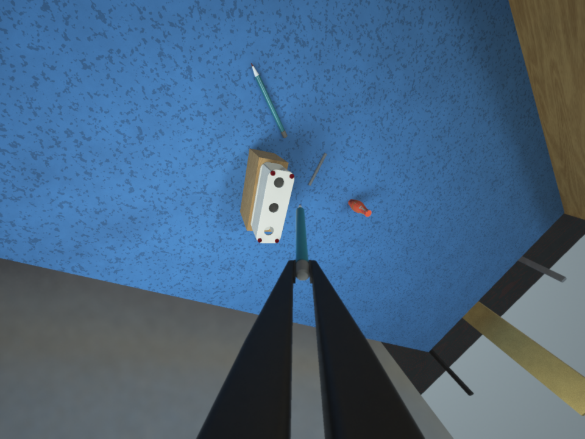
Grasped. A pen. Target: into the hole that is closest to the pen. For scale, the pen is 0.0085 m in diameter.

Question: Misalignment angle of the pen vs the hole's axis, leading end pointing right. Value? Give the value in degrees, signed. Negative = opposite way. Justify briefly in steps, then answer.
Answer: Leading end at [299, 204]
50 mm back along its center line: [300, 225]
If it were straight, that would be at [320, 225]
The difference has a component of 18.4 px left
At about 1.05 px/mm, that's 18.4 / 1.05 = 17.5 mm
Its tail end leans asin(17.5 / 50) = 20° that way, so its leading end points right
Answer: 20
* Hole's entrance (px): [279, 182]
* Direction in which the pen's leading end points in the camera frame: [0.00, -0.44, 0.90]
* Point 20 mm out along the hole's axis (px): [283, 187]
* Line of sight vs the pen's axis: 21°
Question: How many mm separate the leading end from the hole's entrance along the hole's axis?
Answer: Can't tell exactly from this far: roughly 53 to 85 mm. A closer look would settle it.
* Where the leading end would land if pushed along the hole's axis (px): [279, 183]
